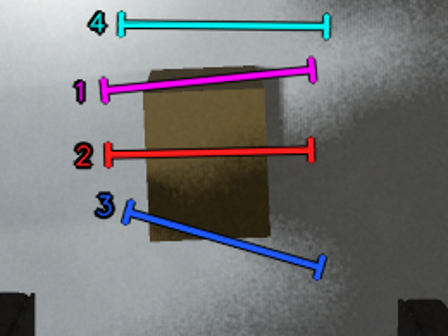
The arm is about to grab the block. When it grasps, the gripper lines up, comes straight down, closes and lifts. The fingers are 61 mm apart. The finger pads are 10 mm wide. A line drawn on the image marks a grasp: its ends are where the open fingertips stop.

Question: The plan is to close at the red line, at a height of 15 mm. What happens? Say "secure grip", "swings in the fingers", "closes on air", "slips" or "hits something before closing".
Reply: secure grip
